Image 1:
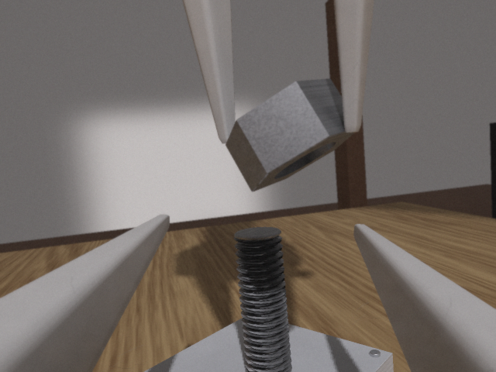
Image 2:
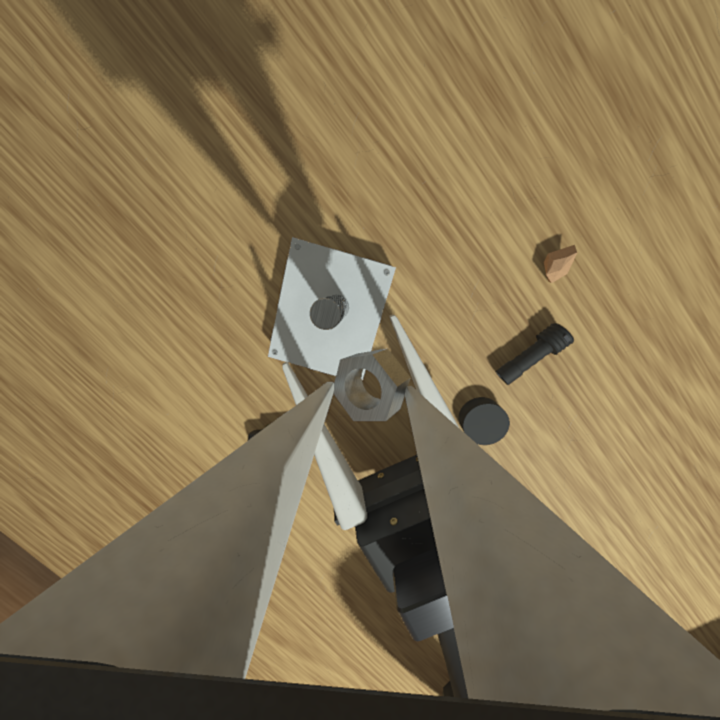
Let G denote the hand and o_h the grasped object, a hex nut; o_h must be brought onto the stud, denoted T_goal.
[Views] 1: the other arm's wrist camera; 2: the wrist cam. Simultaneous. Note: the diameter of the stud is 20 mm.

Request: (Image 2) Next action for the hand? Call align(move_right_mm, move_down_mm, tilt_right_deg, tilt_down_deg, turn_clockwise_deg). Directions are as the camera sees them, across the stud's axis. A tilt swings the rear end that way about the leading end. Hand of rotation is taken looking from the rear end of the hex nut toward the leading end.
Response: align(-32.4, -31.7, 28, 1, 0)
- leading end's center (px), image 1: (304, 161)
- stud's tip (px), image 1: (257, 231)
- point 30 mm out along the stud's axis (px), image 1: (251, 158)
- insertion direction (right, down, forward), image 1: [0.08, 0.99, 0.09]
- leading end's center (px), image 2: (378, 380)
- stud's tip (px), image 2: (324, 314)
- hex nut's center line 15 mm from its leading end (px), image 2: (364, 388)
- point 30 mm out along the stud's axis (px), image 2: (315, 320)
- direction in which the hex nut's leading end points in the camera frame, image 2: [0.51, -0.20, 0.84]
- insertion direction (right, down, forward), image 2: [0.05, -0.25, 0.97]
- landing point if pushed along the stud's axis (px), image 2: (377, 365)
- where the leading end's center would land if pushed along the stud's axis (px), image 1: (311, 256)
